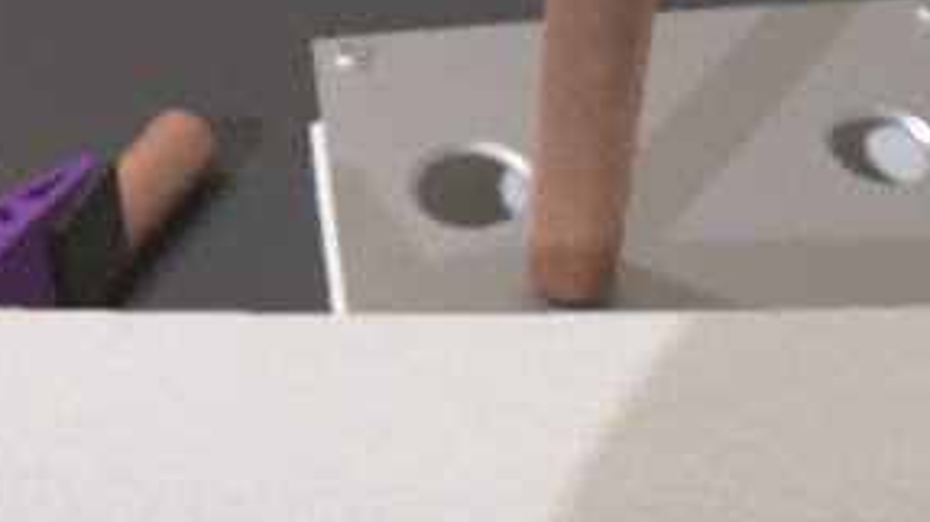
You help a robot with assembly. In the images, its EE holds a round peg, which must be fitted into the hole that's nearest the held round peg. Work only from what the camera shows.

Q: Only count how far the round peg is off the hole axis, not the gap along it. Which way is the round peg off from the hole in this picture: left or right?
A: right

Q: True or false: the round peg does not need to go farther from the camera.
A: False

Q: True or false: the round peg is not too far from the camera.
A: True
